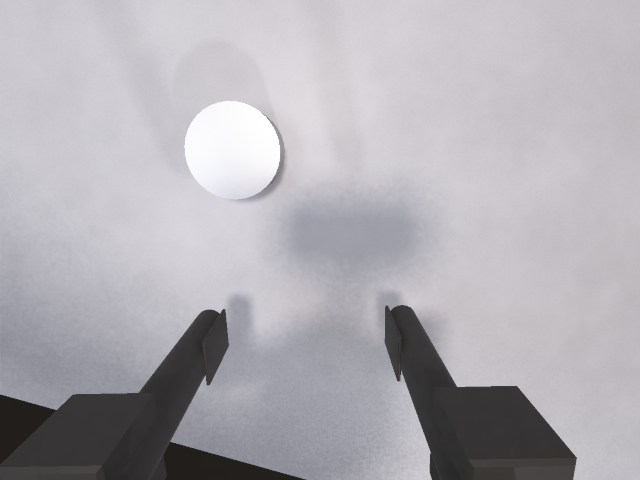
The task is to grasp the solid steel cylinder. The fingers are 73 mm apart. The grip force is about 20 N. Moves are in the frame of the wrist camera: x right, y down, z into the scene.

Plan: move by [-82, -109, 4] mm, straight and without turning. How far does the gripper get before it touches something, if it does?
All the way
